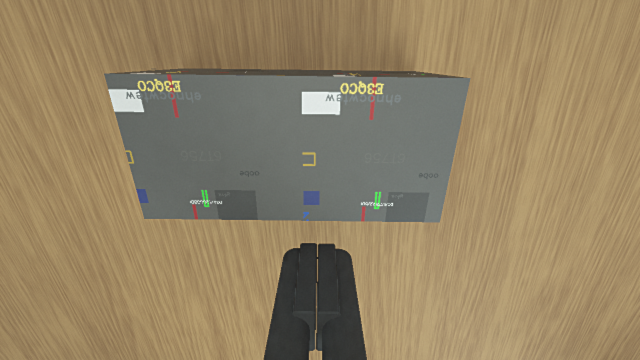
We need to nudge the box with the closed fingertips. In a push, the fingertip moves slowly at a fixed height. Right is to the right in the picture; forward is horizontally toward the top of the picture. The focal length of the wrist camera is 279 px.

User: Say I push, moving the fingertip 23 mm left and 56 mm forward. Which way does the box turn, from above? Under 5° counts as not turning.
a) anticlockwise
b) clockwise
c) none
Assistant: b
